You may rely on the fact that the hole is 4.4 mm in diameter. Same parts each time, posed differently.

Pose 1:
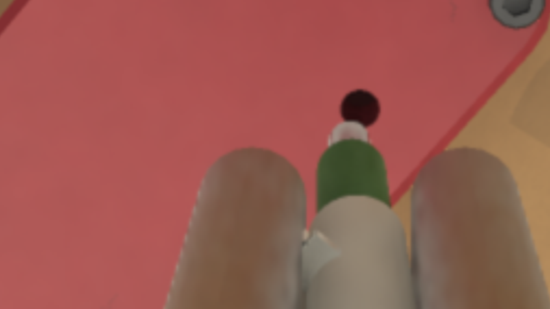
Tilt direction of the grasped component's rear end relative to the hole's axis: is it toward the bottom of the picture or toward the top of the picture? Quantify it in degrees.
2° down
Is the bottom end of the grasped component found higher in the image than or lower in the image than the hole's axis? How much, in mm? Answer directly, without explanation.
1.3 mm higher
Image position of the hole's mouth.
(360, 109)

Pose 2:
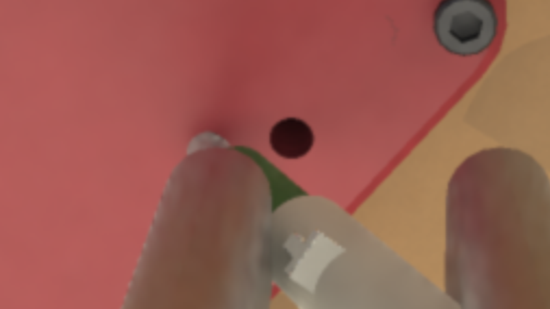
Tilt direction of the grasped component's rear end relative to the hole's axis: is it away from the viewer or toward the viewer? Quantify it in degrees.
11° toward
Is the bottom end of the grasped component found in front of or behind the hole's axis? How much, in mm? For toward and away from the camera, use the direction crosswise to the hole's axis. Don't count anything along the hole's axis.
2.3 mm behind
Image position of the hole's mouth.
(291, 138)

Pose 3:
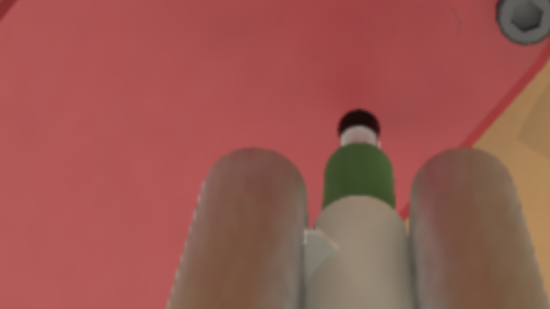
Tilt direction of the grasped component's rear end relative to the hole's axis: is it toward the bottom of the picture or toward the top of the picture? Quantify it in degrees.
0°
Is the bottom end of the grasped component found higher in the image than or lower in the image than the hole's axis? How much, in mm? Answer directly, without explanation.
0.0 mm
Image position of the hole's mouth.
(358, 129)

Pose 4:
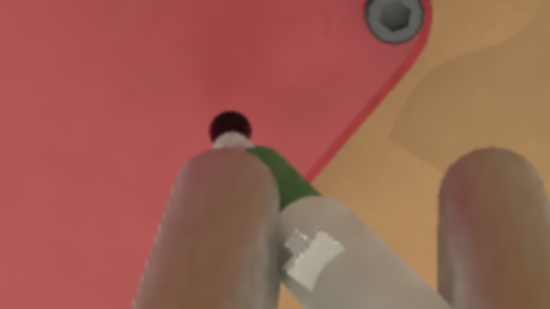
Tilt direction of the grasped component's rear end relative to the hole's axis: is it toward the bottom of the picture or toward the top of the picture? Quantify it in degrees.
0°
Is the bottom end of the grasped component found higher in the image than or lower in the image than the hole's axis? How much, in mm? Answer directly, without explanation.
0.1 mm higher
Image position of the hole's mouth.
(230, 131)

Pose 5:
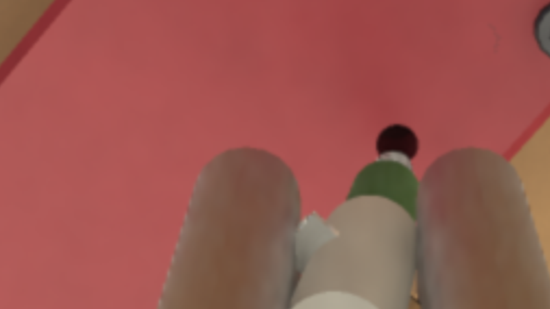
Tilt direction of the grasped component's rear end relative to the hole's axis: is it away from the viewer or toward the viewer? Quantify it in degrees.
5° toward
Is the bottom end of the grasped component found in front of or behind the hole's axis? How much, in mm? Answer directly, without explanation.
0.8 mm behind
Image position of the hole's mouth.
(397, 144)

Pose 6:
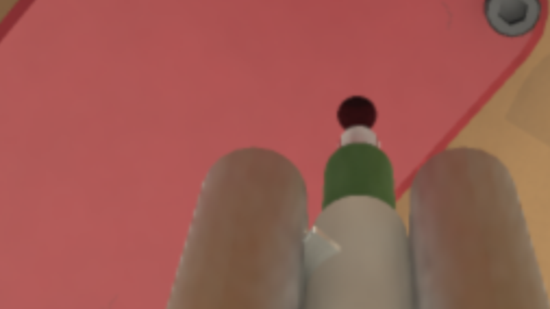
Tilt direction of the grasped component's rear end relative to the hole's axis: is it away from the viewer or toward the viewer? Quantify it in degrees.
2° toward
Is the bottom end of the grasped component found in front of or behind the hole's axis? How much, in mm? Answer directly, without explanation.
2.8 mm in front
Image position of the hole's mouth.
(357, 114)

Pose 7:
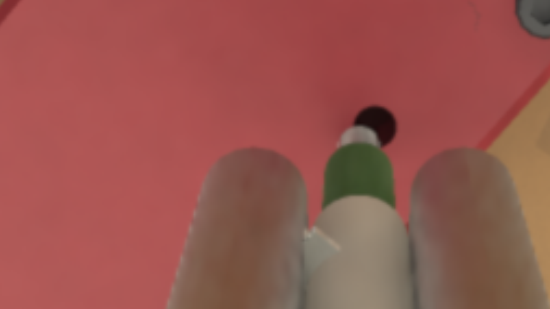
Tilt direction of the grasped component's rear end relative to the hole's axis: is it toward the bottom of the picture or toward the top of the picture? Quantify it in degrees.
2° down
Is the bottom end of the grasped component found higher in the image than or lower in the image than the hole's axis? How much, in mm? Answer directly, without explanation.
1.5 mm lower
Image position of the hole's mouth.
(375, 127)

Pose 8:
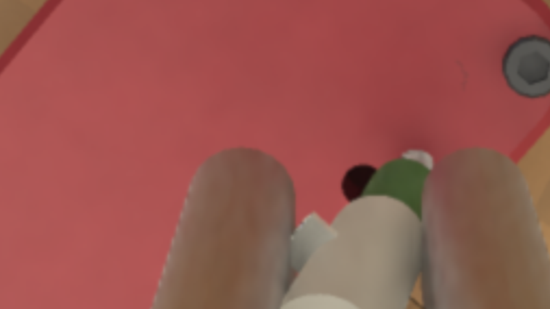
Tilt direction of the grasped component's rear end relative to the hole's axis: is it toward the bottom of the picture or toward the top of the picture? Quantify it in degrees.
2° down
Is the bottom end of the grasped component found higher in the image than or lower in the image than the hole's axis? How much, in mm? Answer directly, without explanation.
2.0 mm higher
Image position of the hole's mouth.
(363, 185)
